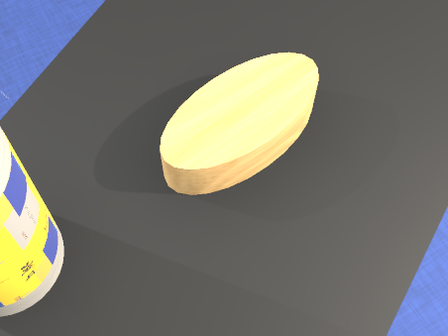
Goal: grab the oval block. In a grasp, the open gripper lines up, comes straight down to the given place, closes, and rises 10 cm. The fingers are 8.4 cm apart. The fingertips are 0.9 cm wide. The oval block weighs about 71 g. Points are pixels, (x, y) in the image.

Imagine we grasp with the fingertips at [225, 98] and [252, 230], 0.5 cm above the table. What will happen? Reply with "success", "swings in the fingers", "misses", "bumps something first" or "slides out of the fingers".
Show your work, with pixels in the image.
Way in: a finger hits the oval block at [227, 70].
Answer: bumps something first
